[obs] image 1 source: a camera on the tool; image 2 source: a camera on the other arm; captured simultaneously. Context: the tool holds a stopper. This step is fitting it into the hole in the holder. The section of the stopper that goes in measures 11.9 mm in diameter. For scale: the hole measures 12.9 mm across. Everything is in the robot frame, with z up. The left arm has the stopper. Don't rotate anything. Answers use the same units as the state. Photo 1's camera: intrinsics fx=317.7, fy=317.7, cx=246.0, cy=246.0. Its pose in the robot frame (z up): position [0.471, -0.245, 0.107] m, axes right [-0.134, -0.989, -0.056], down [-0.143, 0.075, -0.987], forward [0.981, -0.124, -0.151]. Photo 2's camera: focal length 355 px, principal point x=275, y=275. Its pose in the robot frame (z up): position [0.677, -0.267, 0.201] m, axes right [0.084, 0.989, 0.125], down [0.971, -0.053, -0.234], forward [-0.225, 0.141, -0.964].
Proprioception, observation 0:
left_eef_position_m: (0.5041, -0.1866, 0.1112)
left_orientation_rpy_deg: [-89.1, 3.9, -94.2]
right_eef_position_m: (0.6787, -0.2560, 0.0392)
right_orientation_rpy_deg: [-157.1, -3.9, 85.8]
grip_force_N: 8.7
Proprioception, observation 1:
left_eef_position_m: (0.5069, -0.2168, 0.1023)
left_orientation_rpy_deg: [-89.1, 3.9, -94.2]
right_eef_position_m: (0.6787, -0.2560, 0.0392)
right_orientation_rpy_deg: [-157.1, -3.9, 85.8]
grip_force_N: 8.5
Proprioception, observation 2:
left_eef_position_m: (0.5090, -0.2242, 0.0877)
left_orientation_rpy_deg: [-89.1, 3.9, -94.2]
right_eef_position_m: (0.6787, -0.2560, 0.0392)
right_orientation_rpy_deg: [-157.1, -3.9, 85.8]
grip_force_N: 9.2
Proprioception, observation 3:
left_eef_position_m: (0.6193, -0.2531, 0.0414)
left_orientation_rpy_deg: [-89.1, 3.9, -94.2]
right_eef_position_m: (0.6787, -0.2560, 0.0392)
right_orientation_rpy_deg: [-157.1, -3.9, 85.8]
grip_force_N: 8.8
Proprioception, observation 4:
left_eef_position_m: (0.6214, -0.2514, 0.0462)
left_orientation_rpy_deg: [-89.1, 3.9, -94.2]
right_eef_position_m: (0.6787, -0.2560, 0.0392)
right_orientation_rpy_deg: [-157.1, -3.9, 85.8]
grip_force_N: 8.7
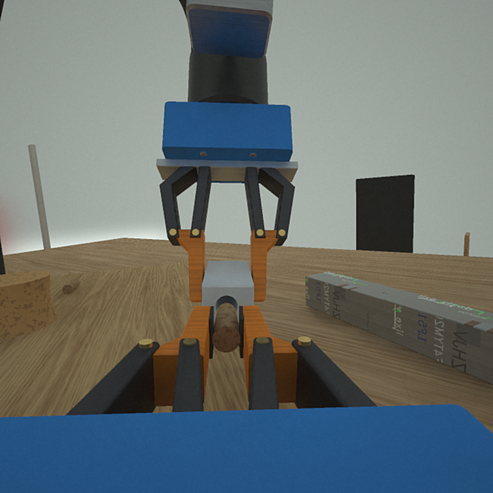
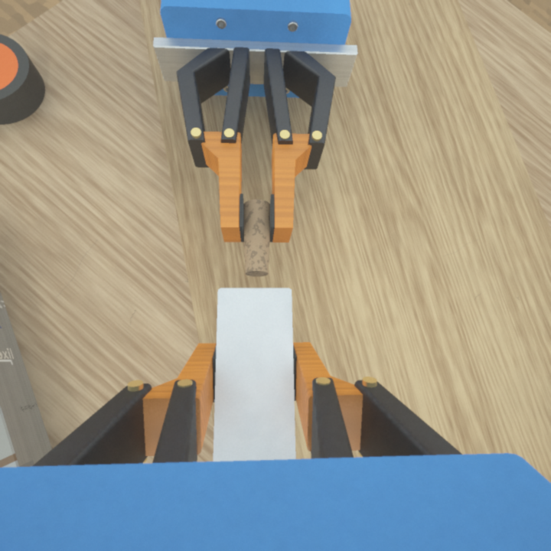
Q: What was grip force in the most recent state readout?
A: 8.7 N
